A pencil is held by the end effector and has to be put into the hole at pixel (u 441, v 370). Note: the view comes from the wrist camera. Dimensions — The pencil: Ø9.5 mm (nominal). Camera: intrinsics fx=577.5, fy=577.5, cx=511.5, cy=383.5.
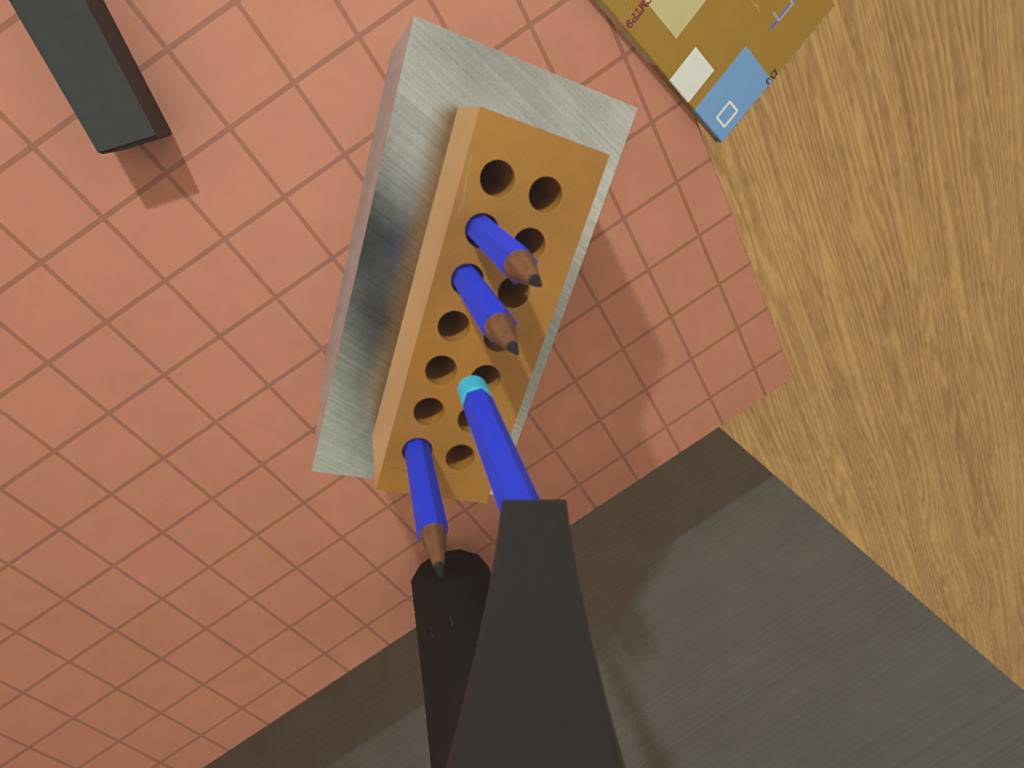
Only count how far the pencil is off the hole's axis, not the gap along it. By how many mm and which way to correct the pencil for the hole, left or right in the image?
7 mm left

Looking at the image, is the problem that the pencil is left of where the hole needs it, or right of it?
It's right of it.
